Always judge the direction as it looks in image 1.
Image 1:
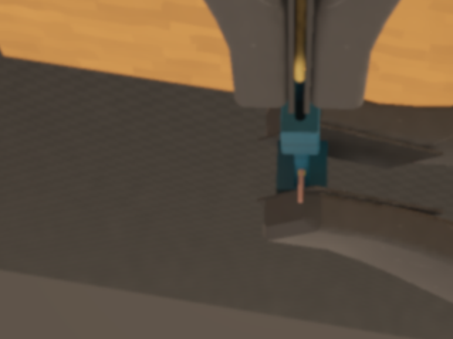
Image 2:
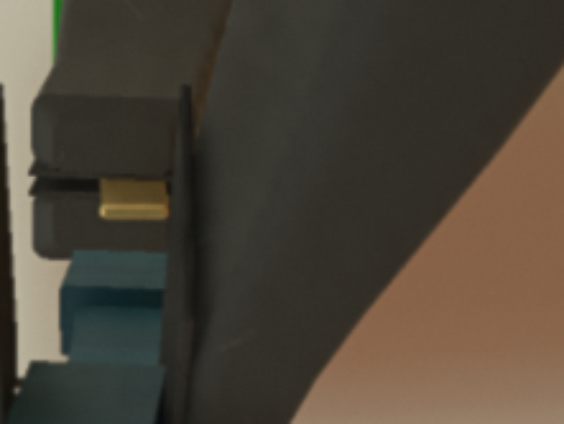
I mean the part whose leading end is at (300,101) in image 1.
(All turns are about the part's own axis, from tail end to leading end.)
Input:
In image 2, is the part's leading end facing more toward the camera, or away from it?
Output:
away
